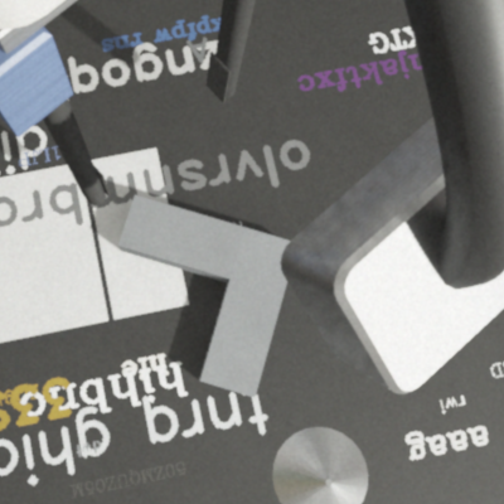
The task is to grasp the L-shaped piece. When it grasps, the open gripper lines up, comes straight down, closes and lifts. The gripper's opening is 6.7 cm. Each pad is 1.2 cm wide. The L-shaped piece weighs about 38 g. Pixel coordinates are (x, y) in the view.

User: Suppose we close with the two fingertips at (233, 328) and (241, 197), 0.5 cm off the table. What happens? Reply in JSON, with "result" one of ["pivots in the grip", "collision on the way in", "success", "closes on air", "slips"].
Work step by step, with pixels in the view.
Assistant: Way in: a finger hits the L-shaped piece at (247, 330).
Answer: {"result": "collision on the way in"}
